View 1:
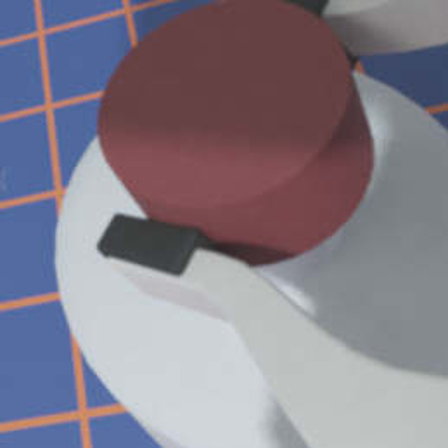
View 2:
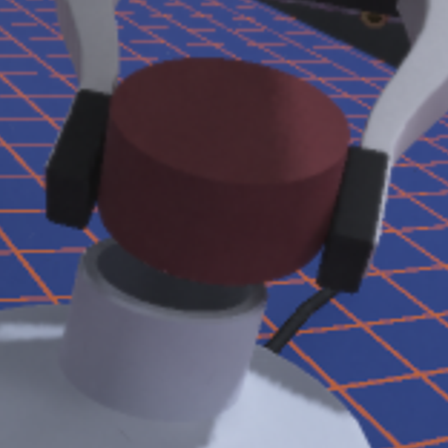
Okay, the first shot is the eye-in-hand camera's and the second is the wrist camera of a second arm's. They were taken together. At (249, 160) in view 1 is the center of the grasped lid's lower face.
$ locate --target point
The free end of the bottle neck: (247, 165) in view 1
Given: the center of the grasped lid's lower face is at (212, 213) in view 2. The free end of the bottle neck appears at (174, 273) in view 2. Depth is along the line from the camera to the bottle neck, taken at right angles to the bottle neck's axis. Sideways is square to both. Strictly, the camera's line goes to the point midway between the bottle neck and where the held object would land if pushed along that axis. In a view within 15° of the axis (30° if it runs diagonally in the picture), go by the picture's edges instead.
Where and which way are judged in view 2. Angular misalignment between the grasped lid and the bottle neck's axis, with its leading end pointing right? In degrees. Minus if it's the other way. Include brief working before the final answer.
Leading end at (212, 213)
10 mm back along its center line: (225, 148)
If it were straight, that would be at (228, 141)
The difference has a component of 1.7 px left
At about 7.67 px/mm, that's 1.7 / 7.67 = 0.2 mm
Its upper end leans asin(0.2 / 10) = 1° that way, so its leading end points right
=> 1
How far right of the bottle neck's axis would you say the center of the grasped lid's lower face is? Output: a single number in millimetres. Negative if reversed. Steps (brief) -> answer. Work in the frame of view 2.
Leading end at (212, 213), bottle neck at (174, 273)
Gap along the axis ≈ 8.6 mm
Pushed straight on, it lands at (199, 272)
Its miss has a component of 23.2 px right
Scale that way ≈ 7.39 px/mm
Offset = 23.2 / 7.39 = 3.1 mm
=> 3.1
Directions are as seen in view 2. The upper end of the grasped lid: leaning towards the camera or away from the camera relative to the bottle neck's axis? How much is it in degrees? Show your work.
If it were straight, the grasped lid would be seen about 69° from end-on
It's seen about 56° from end-on
Its upper end leans 69 - 56 = 13° towards the camera, so its leading end points away from the camera
=> 13 degrees towards
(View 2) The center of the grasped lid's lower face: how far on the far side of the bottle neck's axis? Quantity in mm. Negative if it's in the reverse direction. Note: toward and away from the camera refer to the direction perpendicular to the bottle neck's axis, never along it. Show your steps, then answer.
View 2: leading end at (212, 213), bottle neck at (174, 273)
View 1: leading end at (249, 160), bottle neck at (247, 165)
Let g be the gap along the axis, d the offset away from view 2's camera, and s the offset to the right in view 2
s ≈ 3.1 mm
In view 2 it looks 8.7 mm out along the axis: 0.91 g + 0.41 d = 8.7
In view 1 it looks 0.3 mm across the axis (right is positive): 0.87 d - 0.49 s = 0.3
Solving: g = 8.6 mm, d = 2.1 mm
=> 2.1
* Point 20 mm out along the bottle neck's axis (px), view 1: (234, 90)
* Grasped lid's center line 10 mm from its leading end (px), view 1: (226, 116)
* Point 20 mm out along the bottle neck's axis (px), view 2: (205, 131)
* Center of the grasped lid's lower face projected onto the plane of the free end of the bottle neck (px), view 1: (254, 188)
